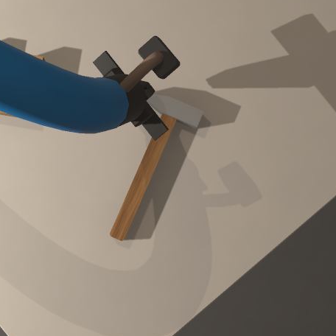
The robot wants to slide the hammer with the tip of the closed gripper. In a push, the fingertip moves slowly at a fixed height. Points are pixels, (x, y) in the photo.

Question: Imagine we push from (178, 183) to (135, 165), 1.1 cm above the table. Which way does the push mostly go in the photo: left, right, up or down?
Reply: left

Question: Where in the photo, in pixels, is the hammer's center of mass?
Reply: (171, 117)

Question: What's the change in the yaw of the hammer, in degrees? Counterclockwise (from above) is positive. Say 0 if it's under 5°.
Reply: -23
